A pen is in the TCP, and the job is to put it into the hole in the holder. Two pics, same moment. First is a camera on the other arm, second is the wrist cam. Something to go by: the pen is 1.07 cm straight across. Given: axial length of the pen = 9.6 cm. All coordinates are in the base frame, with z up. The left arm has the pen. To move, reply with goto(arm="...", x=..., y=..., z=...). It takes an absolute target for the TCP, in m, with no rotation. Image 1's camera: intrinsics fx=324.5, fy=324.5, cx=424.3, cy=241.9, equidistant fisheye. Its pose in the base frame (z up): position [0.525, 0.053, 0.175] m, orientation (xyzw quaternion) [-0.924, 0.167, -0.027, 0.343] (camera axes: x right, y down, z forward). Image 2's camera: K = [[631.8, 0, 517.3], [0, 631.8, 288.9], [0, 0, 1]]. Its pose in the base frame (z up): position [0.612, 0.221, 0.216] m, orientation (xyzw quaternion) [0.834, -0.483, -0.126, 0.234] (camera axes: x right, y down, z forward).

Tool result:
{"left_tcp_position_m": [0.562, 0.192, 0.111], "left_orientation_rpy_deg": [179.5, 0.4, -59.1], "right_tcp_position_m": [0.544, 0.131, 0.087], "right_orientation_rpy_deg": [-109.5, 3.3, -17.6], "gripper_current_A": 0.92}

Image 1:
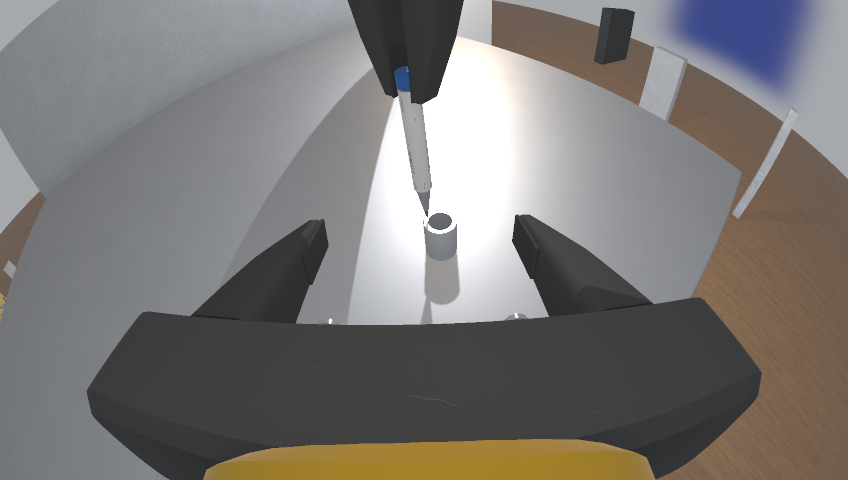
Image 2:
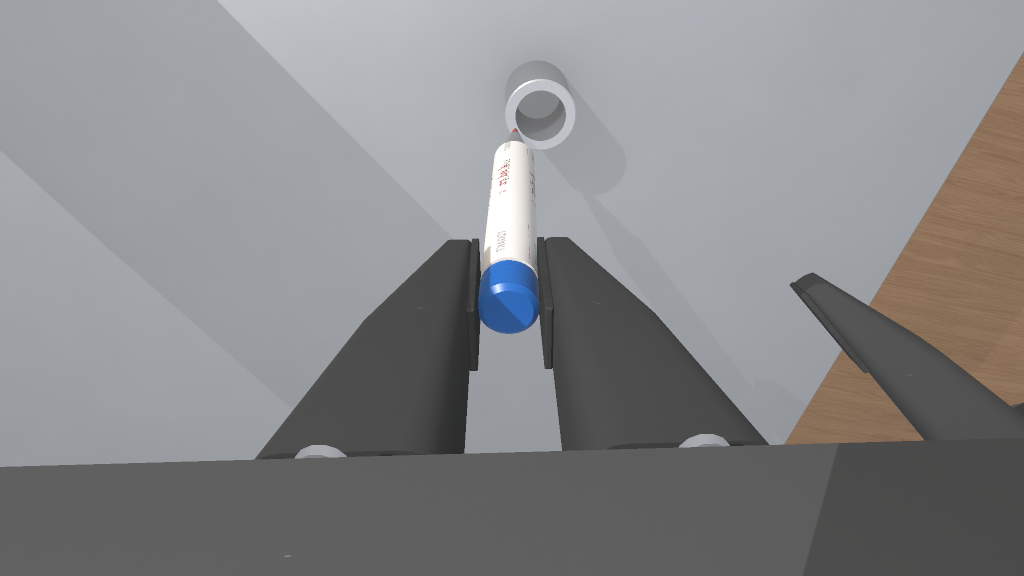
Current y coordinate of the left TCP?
0.192
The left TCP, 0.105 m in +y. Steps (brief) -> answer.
Now at [0.562, 0.192, 0.111]
Move by [0.000, 0.105, 0.000]
x: 0.562 + 0.000 = 0.562
y: 0.192 + 0.105 = 0.297
z: 0.111 + 0.000 = 0.111
So: goto(arm="left", x=0.562, y=0.297, z=0.111)
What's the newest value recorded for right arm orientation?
[-109.5, 3.3, -17.6]
